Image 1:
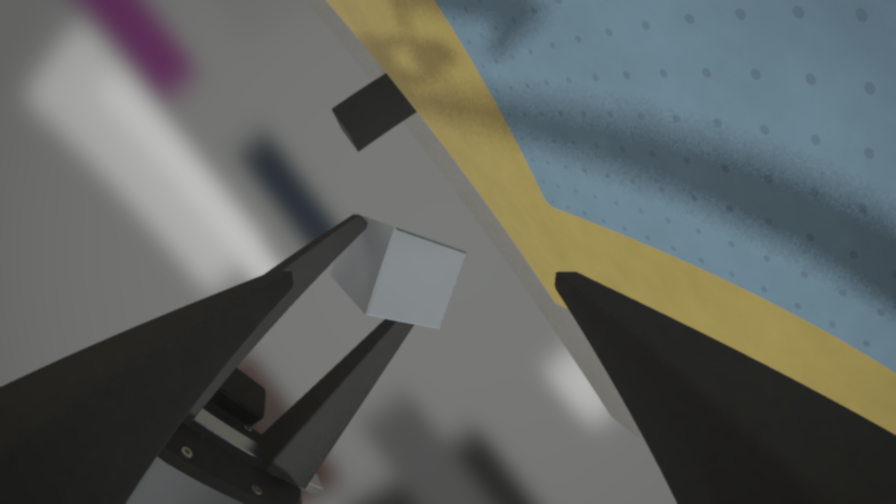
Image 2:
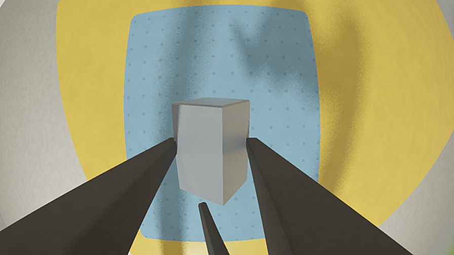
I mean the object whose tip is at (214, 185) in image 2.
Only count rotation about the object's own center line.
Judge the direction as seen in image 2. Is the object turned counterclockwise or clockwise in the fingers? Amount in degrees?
clockwise, 29.5°

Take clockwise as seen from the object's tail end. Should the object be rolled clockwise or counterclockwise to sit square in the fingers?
counterclockwise

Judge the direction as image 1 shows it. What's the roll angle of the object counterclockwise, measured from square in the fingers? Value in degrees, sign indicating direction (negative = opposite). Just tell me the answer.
29.5

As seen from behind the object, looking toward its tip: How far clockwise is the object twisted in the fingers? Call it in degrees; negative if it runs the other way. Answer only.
29.5
